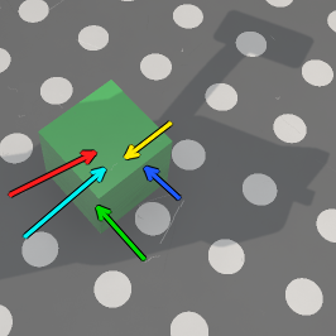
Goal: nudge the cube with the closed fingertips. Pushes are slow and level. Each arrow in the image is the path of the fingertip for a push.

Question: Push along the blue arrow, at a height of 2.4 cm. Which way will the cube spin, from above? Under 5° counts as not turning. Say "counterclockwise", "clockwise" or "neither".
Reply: counterclockwise
